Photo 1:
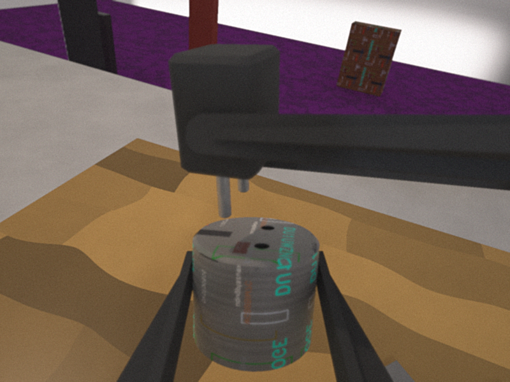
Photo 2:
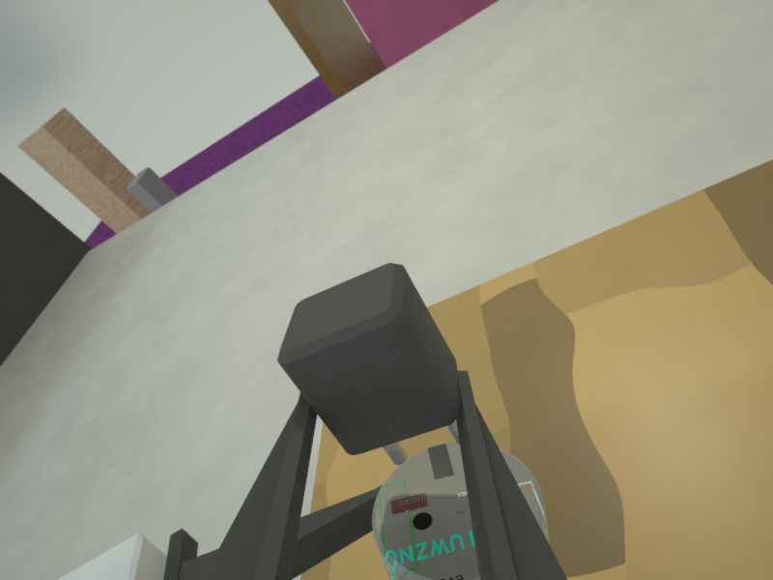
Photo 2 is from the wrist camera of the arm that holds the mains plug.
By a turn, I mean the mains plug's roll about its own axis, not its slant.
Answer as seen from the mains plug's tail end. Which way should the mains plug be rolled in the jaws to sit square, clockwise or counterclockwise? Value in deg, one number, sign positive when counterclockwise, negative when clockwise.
3

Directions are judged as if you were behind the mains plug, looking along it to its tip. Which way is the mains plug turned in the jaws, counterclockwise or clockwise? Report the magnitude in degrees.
Clockwise, 3 deg
